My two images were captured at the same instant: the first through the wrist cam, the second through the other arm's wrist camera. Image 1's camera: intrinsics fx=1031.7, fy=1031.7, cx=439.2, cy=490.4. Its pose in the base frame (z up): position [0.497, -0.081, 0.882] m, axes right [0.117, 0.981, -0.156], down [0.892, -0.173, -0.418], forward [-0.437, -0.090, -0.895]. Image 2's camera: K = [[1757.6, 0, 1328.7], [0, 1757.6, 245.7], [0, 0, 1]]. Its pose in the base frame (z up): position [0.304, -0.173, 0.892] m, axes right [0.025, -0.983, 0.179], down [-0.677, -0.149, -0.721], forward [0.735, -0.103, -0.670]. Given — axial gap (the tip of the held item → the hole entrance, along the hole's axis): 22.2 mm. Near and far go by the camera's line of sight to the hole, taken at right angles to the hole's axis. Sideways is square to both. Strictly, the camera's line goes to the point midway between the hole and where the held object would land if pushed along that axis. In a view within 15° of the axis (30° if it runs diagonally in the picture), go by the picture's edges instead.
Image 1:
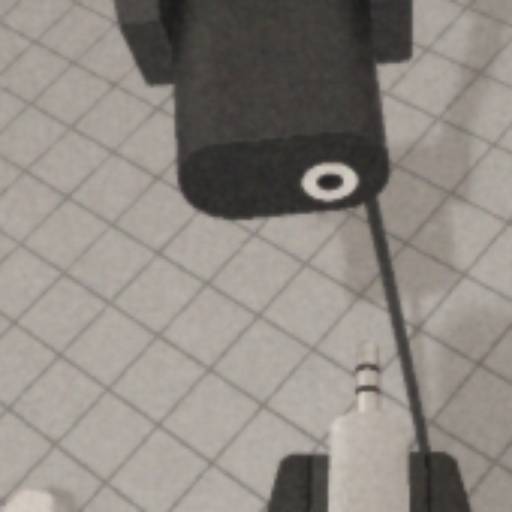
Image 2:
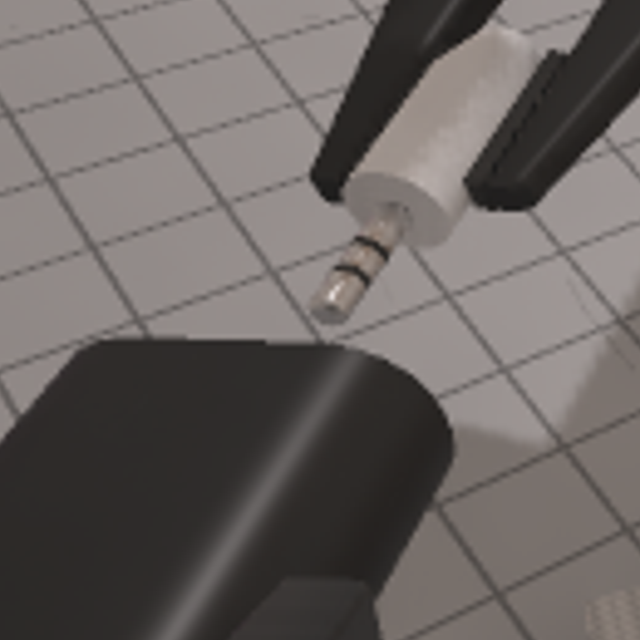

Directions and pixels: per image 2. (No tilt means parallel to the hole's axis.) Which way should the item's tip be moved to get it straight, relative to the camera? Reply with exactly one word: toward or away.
toward
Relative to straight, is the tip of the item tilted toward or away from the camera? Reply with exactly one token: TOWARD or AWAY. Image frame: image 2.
AWAY
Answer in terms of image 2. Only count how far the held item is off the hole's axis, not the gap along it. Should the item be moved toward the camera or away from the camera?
toward the camera
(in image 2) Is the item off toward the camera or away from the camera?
away from the camera
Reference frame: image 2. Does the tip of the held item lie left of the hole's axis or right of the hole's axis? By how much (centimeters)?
0.3 cm right
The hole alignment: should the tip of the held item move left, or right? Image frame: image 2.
left
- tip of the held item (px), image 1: [367, 345]
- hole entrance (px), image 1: [329, 181]
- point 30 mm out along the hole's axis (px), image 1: [350, 369]
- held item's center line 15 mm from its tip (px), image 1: [368, 438]
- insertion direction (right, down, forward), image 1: [-0.13, -0.92, 0.37]
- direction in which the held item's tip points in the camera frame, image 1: [-0.04, -0.88, 0.47]
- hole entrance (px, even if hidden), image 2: [194, 429]
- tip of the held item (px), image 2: [324, 317]
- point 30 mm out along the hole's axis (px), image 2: [362, 199]
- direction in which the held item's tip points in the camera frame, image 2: [-0.10, 0.70, -0.71]
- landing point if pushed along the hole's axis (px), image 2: [199, 496]
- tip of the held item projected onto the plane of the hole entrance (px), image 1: [351, 214]
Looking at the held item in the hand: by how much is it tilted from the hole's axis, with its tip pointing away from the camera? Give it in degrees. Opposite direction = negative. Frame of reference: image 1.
6
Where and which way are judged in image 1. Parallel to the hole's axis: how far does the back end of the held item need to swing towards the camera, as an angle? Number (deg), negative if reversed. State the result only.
-6
